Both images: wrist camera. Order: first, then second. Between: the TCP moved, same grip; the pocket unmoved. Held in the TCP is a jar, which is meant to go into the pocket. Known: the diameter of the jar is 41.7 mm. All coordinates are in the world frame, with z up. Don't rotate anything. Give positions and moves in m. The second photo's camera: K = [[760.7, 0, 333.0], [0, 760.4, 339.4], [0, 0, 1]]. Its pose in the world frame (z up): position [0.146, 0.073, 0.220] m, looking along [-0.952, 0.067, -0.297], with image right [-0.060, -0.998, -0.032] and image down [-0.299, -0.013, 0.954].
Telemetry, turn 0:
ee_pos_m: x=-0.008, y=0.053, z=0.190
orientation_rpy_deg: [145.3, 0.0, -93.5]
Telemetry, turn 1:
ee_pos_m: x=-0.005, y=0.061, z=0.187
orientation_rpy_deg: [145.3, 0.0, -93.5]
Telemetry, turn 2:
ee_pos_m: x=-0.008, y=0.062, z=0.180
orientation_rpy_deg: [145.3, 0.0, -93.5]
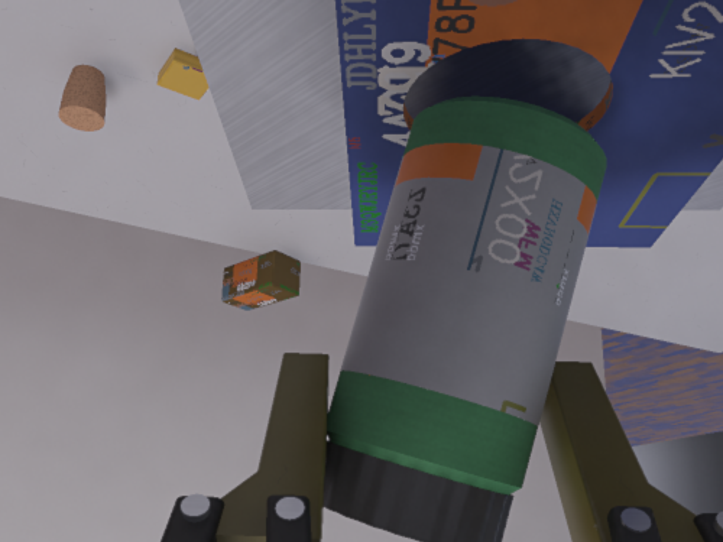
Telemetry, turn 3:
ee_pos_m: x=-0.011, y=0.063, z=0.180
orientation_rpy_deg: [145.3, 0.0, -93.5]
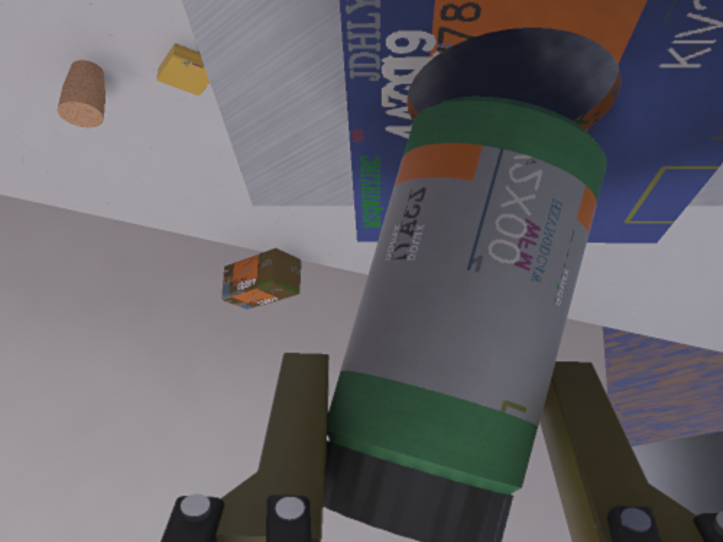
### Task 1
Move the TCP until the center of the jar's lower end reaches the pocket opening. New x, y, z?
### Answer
x=-0.007, y=0.063, z=0.172

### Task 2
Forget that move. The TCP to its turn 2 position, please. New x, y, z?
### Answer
x=-0.008, y=0.062, z=0.180

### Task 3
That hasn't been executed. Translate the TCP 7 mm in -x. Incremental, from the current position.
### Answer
x=-0.007, y=0.000, z=0.000
